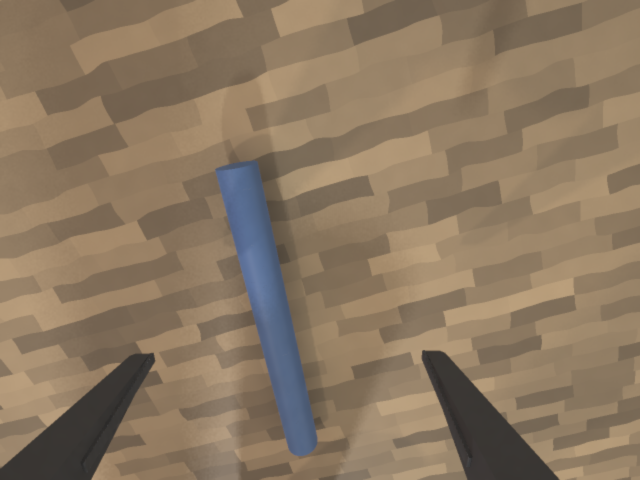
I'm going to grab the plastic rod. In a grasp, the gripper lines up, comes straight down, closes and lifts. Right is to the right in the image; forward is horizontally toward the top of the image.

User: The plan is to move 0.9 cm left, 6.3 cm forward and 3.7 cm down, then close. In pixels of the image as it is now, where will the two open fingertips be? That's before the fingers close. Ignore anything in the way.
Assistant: (143, 171) and (389, 171)

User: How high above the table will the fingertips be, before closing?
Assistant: 0.7 cm

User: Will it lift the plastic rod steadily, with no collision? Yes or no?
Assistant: Yes
